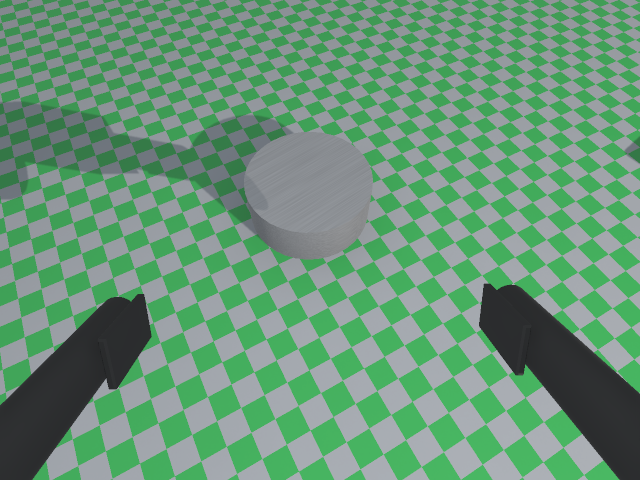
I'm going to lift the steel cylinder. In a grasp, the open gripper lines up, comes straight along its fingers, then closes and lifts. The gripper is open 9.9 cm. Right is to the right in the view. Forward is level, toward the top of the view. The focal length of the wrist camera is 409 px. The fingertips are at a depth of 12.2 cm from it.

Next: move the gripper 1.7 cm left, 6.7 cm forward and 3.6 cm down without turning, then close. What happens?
The fingers miss it, and close on air.

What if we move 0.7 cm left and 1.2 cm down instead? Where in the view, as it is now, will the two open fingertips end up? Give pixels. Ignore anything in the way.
(139, 328) and (446, 318)

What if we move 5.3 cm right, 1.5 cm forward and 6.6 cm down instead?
(326, 335) and (542, 328)
